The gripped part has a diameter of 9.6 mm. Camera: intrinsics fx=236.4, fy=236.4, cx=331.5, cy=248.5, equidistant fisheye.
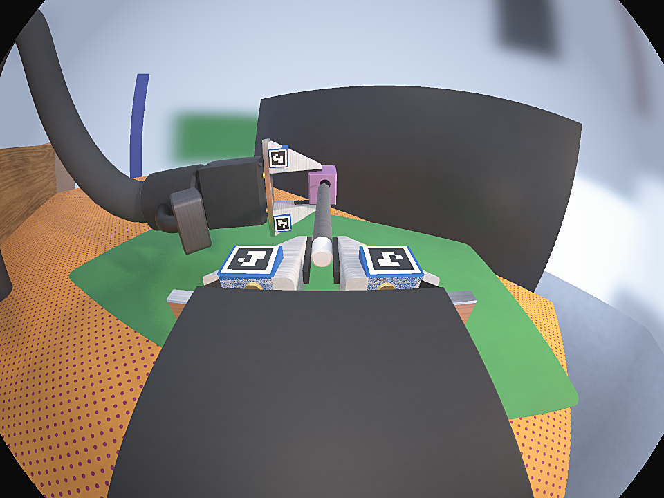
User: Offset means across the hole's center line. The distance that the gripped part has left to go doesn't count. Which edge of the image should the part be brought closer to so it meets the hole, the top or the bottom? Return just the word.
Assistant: bottom

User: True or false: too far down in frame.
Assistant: False

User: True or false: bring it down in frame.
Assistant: True
